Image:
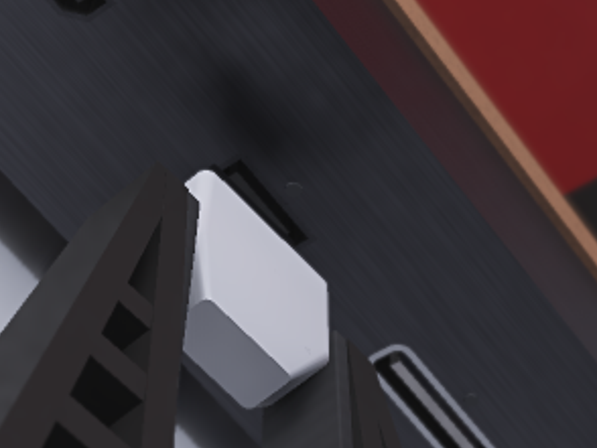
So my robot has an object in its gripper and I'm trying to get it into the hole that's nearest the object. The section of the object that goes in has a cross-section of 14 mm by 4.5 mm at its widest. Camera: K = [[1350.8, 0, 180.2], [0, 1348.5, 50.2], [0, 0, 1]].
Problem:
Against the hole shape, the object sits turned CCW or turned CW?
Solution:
CCW
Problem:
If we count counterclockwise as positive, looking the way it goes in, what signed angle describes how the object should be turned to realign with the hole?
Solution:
-7°
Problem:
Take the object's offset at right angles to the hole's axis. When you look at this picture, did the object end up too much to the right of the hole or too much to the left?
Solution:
left
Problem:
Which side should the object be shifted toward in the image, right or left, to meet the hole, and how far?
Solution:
Right, 2.1 mm
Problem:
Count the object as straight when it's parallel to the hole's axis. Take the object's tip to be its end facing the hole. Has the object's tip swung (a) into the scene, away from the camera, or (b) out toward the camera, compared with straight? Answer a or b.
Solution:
a
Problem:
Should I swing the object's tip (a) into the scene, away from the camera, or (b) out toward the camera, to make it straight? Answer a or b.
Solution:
b
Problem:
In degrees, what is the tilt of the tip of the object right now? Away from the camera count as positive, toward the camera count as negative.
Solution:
+6°
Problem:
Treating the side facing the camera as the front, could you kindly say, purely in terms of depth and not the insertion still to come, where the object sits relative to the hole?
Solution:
In front of it
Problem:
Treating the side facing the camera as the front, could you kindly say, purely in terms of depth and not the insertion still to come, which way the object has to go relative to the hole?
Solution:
Toward the back
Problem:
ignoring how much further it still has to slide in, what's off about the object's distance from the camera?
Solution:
it's too close
